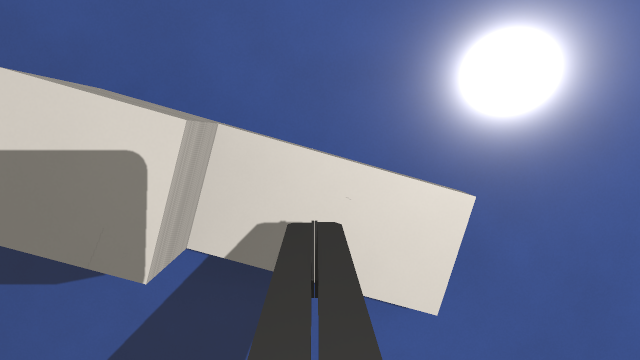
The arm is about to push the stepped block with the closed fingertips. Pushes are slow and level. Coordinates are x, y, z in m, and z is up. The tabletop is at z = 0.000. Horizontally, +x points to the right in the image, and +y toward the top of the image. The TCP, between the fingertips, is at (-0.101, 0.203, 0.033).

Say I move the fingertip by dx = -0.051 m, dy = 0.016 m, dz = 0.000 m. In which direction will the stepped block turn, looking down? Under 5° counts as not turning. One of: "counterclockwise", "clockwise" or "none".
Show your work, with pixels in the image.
The push goes from (314, 229) to (150, 180).
In the image, it goes mostly left.
The center of mass is at (203, 189). Projected to the push's height, it's at (191, 195).
The push's line passes through the center of mass.
Pushing left, through the center of mass, slides it with almost no turn.
Answer: none

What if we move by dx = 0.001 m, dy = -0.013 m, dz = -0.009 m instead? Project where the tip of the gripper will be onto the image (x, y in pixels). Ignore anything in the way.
(318, 261)

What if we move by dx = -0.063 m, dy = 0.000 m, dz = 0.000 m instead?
(114, 230)

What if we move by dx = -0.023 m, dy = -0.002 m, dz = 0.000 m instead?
(241, 237)

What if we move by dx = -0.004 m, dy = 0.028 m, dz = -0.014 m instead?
(303, 140)

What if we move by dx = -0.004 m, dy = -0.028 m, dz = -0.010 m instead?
(303, 302)
